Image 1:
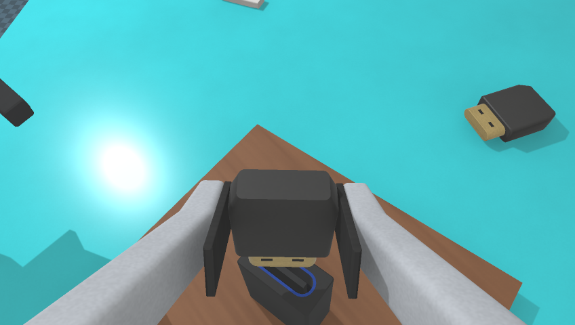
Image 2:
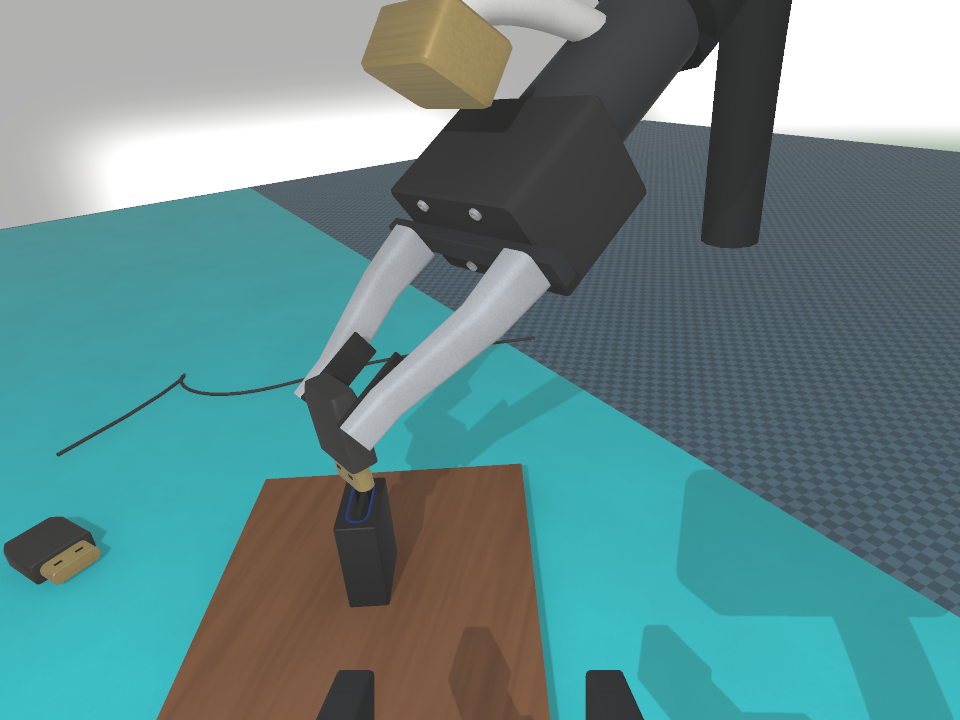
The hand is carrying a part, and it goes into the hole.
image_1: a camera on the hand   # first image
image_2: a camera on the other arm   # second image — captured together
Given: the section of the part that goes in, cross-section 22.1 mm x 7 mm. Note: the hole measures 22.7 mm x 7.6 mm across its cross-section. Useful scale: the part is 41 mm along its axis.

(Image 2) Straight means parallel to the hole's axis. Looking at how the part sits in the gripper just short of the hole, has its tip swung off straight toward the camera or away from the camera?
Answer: Its tip has swung 2° toward the camera.

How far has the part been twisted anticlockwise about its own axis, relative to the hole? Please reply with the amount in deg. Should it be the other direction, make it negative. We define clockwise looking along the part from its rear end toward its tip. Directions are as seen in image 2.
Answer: 37

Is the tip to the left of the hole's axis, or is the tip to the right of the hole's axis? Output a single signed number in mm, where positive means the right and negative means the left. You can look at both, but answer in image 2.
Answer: 0

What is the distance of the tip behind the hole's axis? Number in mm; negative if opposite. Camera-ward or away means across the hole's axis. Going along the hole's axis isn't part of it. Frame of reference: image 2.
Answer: 0
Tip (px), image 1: [282, 257]
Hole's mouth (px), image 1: [284, 269]
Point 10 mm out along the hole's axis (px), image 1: [283, 259]
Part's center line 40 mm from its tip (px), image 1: [283, 187]
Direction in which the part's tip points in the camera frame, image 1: [-0.02, 0.62, 0.79]
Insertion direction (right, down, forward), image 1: [0.04, 0.56, 0.83]
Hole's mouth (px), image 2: [360, 502]
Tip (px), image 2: [355, 478]
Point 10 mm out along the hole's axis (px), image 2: [356, 481]
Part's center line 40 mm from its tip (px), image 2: [329, 388]
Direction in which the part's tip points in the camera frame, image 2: [0.16, 0.88, 0.44]
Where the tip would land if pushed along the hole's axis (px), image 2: [360, 502]
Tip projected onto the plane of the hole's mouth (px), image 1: [284, 269]

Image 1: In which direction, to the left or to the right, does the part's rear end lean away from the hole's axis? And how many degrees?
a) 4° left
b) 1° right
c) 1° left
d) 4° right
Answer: d

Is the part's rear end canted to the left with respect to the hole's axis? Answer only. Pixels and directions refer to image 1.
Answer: No
